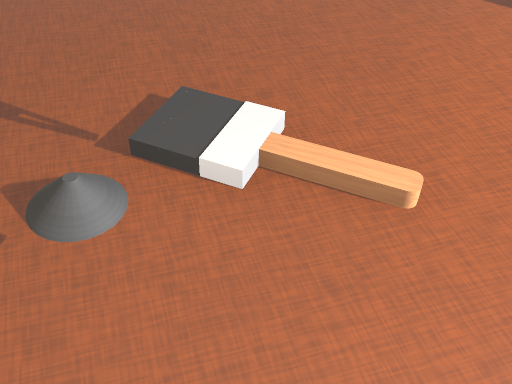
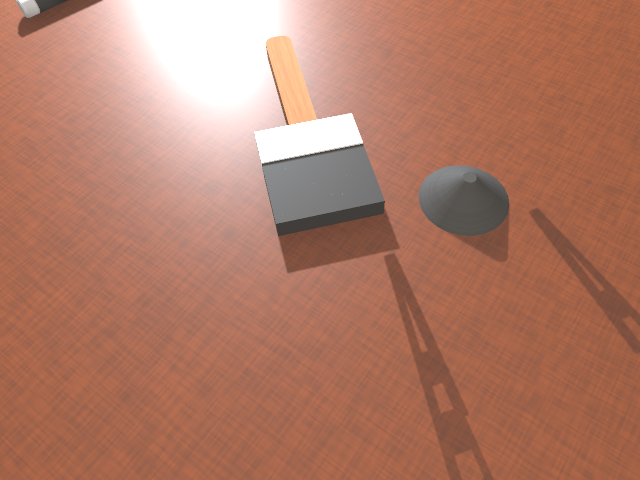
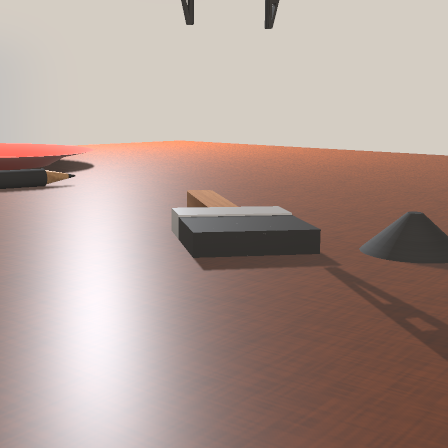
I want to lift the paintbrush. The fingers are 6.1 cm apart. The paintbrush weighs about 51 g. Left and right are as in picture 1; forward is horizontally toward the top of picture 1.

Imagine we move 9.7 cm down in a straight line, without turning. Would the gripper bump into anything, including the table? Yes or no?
No
